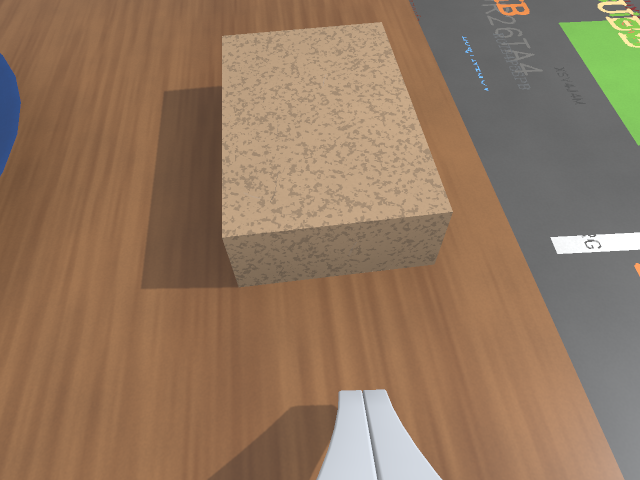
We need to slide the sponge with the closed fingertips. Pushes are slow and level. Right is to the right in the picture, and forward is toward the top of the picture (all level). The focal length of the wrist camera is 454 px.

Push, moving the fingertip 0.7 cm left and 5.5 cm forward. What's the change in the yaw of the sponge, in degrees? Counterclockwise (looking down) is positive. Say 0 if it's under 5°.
0

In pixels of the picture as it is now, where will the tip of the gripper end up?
(332, 235)
